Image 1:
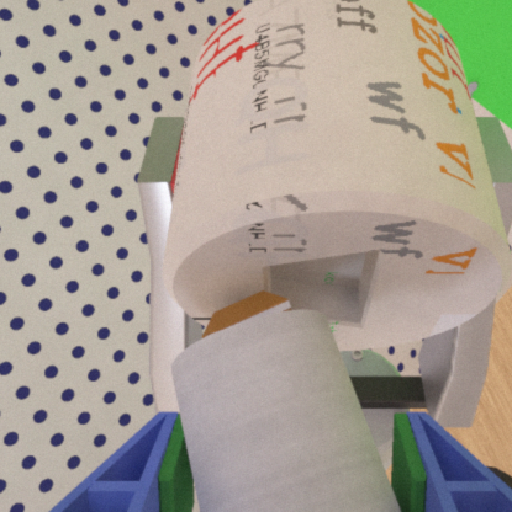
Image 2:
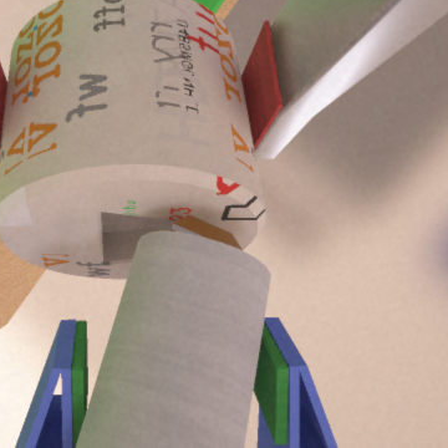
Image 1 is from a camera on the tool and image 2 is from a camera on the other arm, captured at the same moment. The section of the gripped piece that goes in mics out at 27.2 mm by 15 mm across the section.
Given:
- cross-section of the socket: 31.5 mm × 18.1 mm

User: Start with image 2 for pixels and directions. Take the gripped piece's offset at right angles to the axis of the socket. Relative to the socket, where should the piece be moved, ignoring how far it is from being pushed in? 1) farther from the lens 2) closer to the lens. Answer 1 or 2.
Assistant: 1

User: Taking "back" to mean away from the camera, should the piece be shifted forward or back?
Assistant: back

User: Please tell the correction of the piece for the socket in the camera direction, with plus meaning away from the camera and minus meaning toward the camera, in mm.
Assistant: +4.4 mm

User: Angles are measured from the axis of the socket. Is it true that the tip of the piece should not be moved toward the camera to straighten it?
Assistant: No

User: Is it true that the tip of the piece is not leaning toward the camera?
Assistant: Yes

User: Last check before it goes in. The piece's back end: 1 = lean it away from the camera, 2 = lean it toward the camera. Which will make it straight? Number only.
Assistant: 1

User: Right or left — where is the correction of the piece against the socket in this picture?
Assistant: Left

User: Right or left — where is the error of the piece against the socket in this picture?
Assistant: Right

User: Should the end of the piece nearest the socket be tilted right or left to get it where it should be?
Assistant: left
